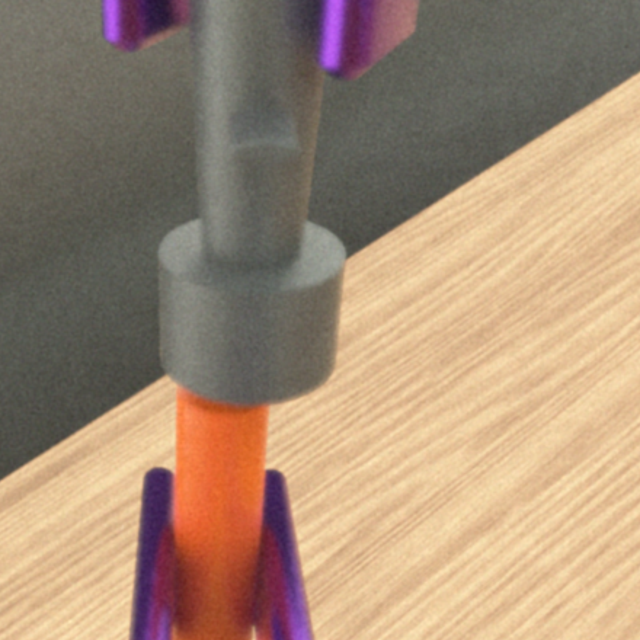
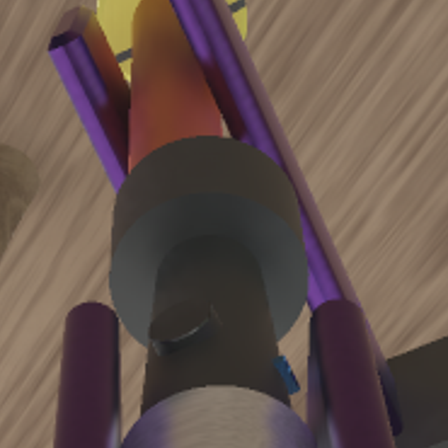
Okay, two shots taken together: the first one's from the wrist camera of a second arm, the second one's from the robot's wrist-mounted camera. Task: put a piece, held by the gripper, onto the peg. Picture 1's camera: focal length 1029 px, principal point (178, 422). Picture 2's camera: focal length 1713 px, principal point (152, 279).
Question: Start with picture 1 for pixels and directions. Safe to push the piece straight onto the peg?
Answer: No. Shift the piece 1.7 mm left and 0.7 mm farther from the camera. Then push it straight on.
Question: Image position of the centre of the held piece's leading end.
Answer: (247, 360)
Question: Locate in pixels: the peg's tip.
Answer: (223, 389)
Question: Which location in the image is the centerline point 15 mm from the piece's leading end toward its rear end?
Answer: (254, 168)
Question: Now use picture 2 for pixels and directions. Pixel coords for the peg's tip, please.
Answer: (178, 200)
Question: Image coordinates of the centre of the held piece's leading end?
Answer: (206, 219)
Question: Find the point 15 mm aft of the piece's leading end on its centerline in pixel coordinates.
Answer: (211, 329)
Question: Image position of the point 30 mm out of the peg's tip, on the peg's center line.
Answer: (187, 422)
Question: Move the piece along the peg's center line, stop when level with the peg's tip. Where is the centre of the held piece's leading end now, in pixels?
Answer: (204, 200)
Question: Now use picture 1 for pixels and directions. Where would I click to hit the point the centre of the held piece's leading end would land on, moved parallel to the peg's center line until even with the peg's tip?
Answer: (245, 395)
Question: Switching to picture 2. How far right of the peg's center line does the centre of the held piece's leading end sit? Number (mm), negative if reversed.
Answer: 1.9
